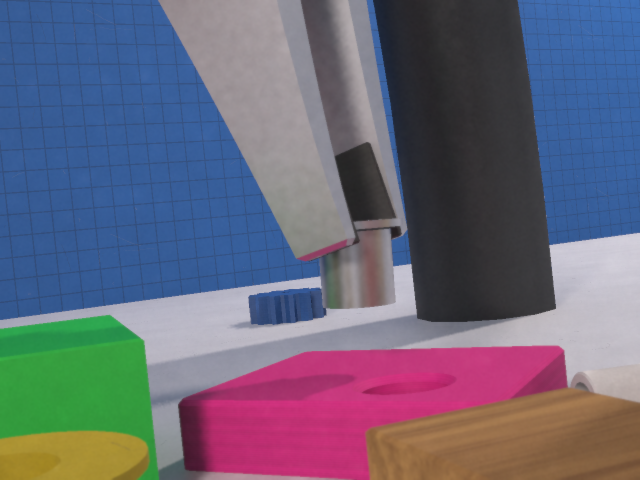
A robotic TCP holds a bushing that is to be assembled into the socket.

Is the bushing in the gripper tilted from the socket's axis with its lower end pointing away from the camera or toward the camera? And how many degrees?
0°
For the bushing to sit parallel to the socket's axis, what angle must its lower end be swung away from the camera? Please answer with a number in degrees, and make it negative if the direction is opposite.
0
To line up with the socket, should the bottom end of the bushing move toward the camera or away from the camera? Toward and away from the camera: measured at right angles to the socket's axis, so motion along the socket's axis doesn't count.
toward
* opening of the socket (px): (404, 383)
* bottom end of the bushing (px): (359, 304)
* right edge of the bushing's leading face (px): (395, 301)
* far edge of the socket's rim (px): (402, 374)
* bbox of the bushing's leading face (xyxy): [323, 299, 395, 308]
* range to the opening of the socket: 21.3 cm
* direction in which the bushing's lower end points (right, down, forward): [0.08, 1.00, 0.02]
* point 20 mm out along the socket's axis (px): (396, 302)
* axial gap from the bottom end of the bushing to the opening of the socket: 18 mm
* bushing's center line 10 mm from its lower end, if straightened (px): (355, 268)
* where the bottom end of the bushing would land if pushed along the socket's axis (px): (365, 368)
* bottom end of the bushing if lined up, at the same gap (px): (396, 311)
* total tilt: 2°
